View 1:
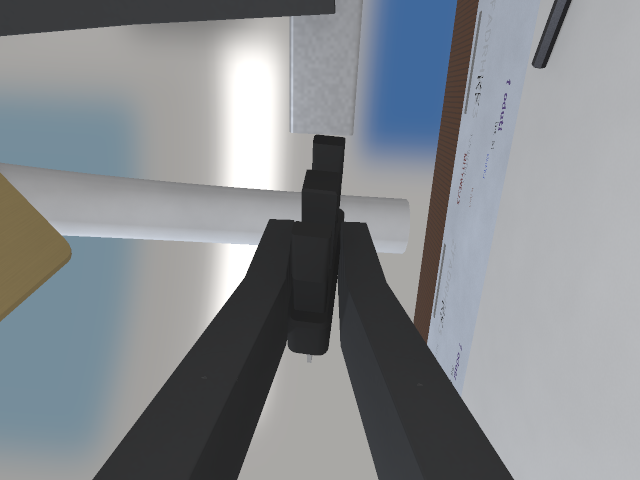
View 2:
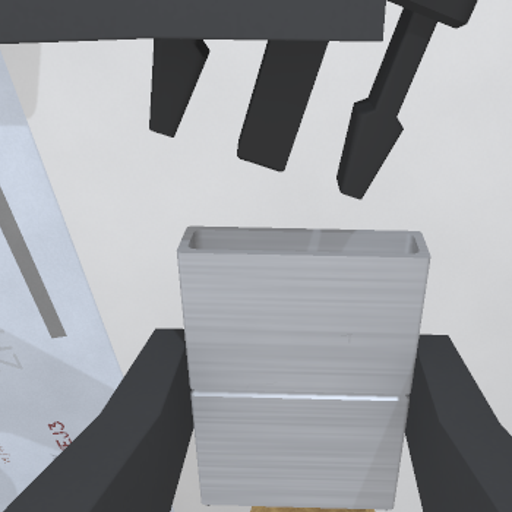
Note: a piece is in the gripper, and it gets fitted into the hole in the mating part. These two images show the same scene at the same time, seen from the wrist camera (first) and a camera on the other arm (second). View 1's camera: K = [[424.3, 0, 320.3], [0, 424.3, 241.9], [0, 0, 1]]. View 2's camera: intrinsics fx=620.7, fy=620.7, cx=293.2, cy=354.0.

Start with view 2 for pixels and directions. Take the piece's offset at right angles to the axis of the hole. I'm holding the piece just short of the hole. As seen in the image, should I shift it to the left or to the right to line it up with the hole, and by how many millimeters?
To the right, 6.9 mm
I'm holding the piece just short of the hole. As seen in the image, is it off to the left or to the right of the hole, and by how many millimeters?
To the left, 6.9 mm
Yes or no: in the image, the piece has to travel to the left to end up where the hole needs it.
No
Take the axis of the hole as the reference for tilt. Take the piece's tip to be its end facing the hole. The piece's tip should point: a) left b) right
b
